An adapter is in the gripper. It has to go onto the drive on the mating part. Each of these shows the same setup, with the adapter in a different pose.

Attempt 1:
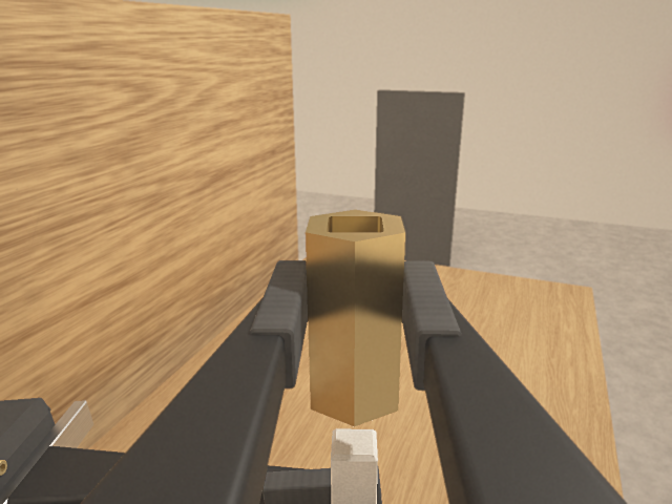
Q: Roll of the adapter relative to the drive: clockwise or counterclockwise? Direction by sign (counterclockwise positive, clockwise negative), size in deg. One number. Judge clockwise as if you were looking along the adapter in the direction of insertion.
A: 0
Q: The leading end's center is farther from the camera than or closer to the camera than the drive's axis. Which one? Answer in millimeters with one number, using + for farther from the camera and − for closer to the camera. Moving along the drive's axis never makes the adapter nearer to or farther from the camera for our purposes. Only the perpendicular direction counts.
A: 0
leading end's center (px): [354, 395]
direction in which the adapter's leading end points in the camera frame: [0.01, 0.94, 0.34]

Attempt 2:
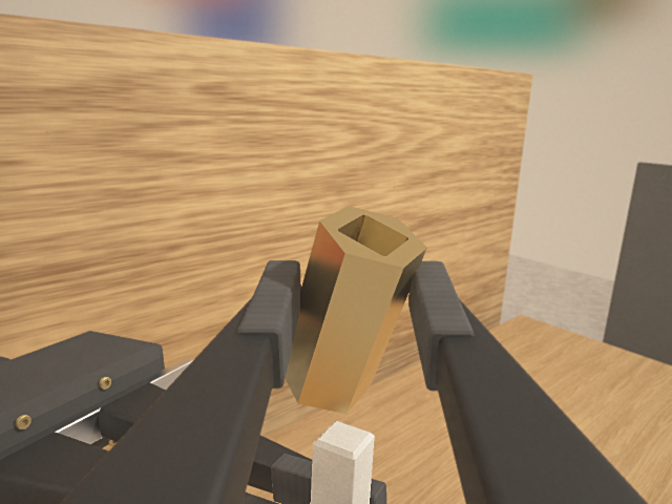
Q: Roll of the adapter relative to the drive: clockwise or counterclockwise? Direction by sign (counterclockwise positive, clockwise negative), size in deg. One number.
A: -2
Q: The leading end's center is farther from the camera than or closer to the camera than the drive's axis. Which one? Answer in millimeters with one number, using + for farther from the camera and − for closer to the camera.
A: 9
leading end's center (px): [324, 378]
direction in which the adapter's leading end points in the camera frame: [-0.25, 0.82, 0.52]

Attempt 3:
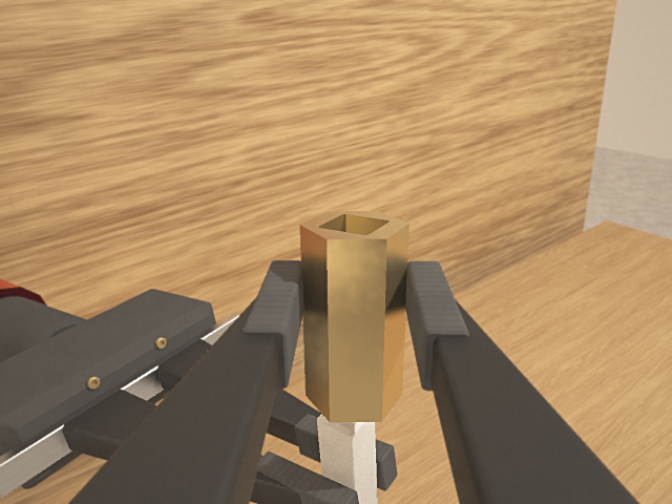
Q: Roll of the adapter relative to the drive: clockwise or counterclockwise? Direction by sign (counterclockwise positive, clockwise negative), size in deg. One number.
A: 7
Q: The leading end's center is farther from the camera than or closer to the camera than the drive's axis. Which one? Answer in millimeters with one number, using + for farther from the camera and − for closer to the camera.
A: -9
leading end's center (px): [353, 395]
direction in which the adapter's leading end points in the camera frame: [0.01, 0.94, 0.34]

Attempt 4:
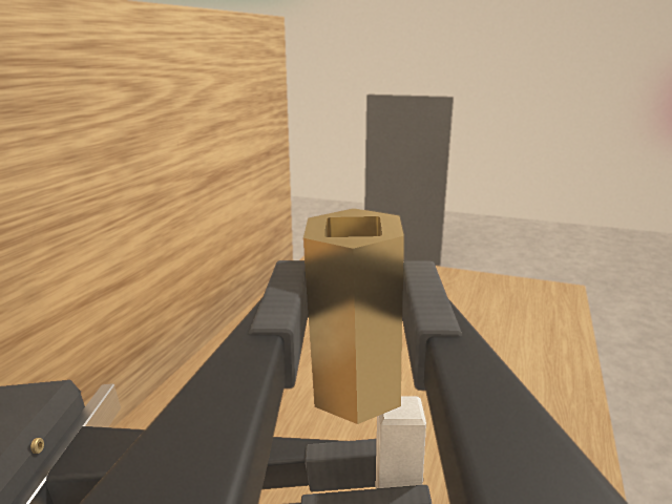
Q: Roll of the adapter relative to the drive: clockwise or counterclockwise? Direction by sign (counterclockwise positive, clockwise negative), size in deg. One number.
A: -1
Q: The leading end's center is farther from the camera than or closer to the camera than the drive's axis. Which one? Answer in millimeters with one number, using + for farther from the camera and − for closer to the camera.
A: -4
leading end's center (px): [357, 391]
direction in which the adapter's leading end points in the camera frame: [0.04, 0.91, 0.40]

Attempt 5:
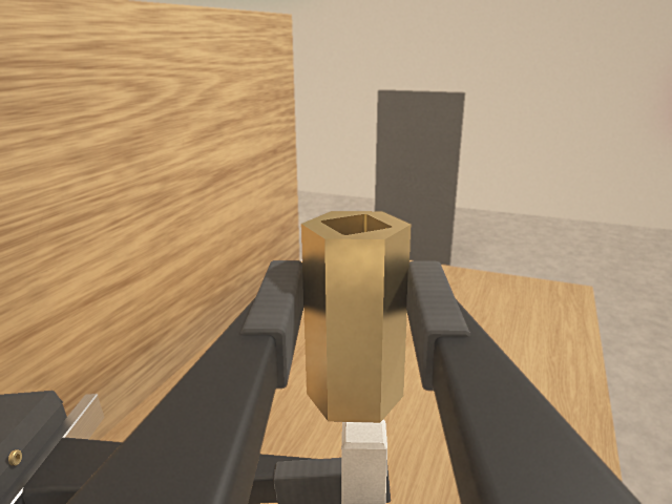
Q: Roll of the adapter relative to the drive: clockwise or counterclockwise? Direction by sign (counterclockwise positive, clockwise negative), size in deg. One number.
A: 29
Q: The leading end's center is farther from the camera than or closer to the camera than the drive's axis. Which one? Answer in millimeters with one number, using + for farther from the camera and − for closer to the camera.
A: -4
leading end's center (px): [354, 395]
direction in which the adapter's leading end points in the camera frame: [0.01, 0.94, 0.34]

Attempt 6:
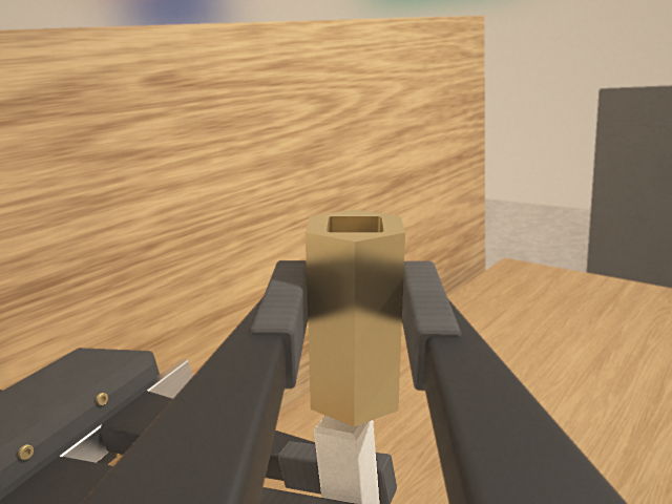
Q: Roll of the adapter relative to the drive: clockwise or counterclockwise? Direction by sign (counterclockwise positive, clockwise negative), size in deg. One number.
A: 22
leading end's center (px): [354, 395]
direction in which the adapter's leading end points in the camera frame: [0.01, 0.94, 0.34]

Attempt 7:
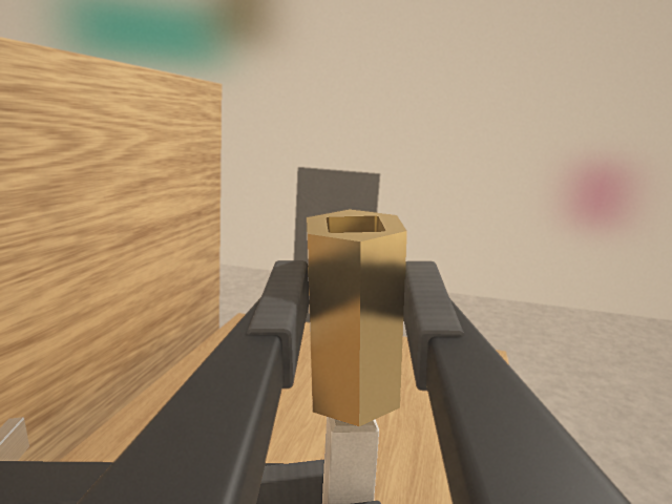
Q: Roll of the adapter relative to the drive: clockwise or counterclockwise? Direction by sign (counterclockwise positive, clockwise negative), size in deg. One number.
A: -3
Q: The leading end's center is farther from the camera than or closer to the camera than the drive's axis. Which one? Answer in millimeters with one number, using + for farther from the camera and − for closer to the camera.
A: 0
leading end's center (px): [354, 395]
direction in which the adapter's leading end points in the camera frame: [0.01, 0.94, 0.34]

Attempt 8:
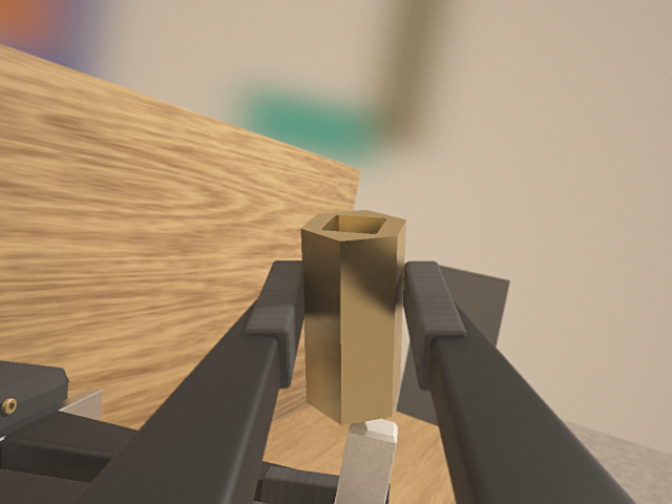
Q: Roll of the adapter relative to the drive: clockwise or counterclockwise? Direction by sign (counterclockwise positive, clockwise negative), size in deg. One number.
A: -6
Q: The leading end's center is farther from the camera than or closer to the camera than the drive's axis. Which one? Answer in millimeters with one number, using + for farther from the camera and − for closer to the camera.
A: 1
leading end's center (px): [354, 395]
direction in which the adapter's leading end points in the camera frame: [0.01, 0.94, 0.34]
